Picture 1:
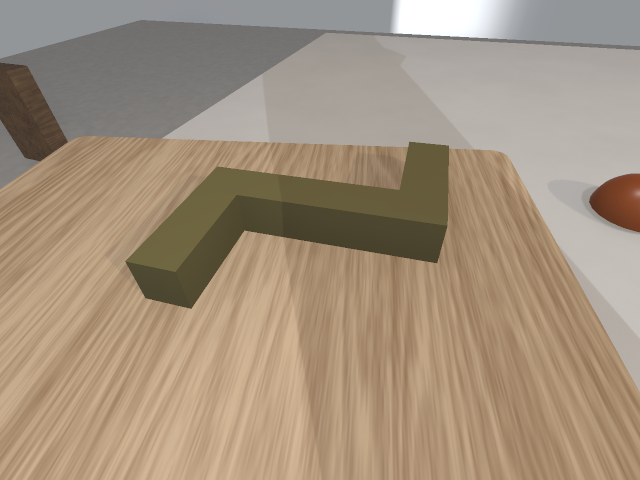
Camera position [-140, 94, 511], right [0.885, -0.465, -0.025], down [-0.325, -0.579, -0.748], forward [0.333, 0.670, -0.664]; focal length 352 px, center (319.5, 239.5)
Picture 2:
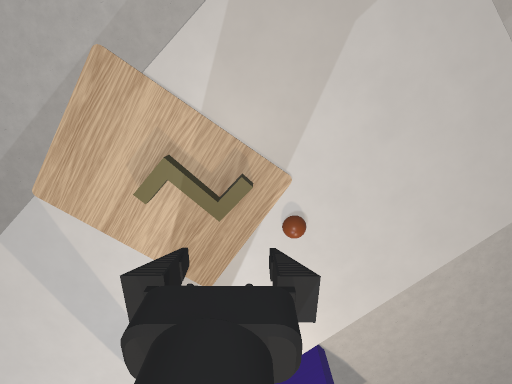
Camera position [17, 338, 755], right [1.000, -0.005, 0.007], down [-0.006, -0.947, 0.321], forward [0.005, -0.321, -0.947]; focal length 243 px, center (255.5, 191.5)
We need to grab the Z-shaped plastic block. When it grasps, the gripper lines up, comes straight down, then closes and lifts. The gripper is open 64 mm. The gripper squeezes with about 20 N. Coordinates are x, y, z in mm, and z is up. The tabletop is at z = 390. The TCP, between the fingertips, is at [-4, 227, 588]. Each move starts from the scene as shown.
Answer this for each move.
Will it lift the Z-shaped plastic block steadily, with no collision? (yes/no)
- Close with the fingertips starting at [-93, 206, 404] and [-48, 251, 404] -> yes
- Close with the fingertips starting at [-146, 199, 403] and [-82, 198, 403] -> no
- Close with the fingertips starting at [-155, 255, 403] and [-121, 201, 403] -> yes
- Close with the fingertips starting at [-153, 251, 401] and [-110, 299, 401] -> no
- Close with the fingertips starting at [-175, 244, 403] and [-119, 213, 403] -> yes
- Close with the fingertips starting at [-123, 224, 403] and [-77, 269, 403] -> no
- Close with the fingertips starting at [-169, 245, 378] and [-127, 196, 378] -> no
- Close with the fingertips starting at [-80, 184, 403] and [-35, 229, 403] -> yes
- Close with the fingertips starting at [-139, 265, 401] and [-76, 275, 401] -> no
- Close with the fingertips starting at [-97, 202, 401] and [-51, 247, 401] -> yes
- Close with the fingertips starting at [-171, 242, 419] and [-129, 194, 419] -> no
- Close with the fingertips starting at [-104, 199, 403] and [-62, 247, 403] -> yes
